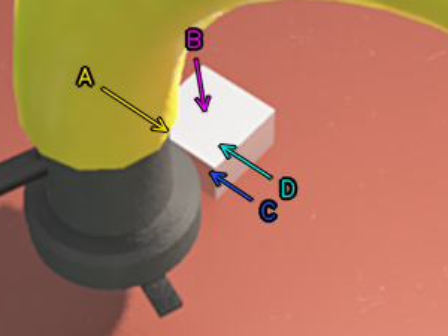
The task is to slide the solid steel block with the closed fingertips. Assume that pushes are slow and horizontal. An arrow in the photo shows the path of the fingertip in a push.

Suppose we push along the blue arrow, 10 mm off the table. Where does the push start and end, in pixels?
From (251, 199) to (211, 173)

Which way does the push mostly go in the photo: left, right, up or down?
left

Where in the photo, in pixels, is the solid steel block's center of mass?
(209, 132)

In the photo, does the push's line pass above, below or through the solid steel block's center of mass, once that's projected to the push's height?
Below it

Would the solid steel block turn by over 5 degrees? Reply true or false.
true
